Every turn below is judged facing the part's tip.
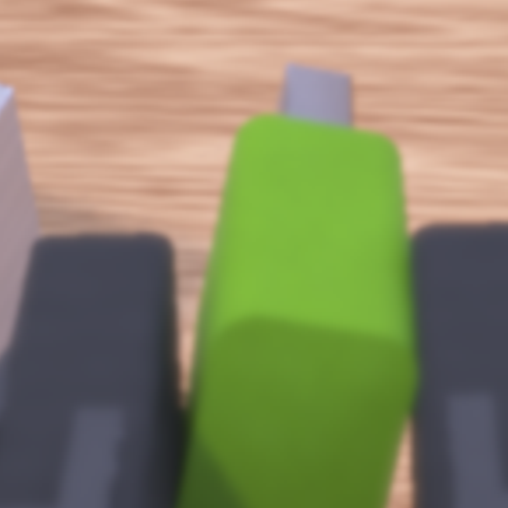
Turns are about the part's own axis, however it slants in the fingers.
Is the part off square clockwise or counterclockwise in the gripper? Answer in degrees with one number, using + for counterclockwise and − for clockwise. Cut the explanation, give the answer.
13
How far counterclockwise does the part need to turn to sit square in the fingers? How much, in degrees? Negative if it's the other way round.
-13
